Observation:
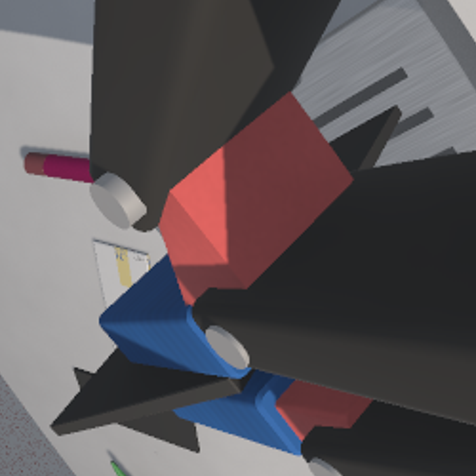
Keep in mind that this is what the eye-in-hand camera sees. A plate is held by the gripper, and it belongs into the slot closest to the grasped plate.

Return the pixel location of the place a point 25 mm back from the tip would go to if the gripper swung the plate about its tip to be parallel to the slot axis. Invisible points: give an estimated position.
[288, 200]
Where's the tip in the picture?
[325, 149]
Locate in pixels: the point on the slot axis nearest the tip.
[310, 148]
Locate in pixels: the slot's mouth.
[341, 109]
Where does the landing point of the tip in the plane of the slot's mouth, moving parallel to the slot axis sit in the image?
[355, 110]
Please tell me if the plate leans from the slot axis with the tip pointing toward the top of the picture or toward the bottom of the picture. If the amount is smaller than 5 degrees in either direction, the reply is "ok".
ok
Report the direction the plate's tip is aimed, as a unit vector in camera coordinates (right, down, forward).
[0.52, -0.62, 0.59]
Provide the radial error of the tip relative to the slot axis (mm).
3.8 mm
